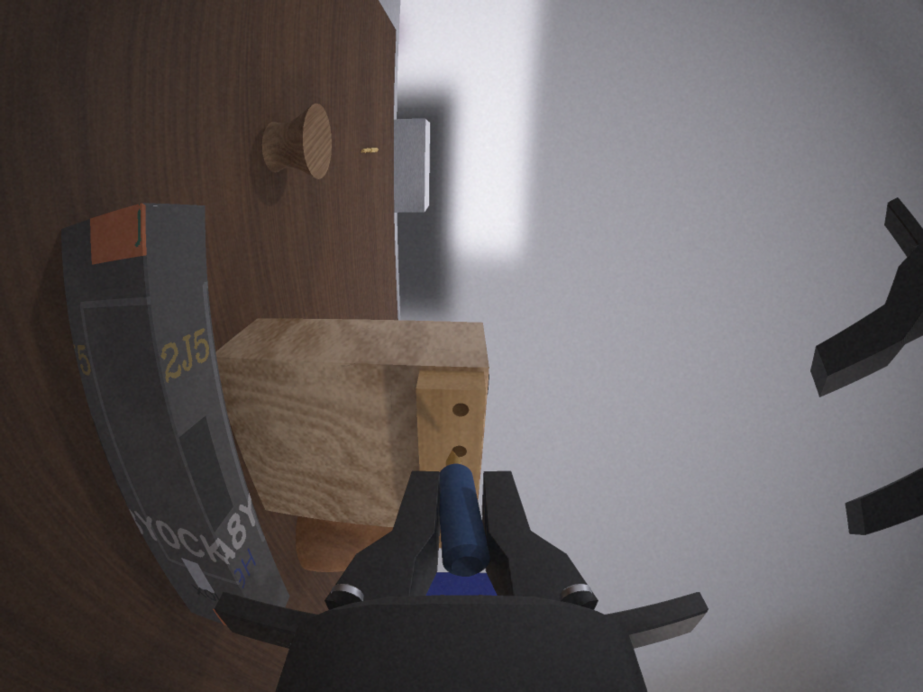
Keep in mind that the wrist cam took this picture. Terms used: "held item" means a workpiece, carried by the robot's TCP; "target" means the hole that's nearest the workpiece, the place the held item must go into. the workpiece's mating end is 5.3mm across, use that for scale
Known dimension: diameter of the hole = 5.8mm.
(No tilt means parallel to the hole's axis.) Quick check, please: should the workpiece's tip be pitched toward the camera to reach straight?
Yes

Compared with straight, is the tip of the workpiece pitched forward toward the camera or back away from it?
The tip is pitched back away from the camera.

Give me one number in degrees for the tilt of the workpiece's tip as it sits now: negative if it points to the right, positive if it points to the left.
+4°

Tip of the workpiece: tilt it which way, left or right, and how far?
4° to the right

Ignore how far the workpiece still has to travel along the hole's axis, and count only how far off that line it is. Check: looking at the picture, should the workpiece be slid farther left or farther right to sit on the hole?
Farther right

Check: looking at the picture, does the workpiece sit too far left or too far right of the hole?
Too far left

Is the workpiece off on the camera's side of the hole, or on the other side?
the camera's side
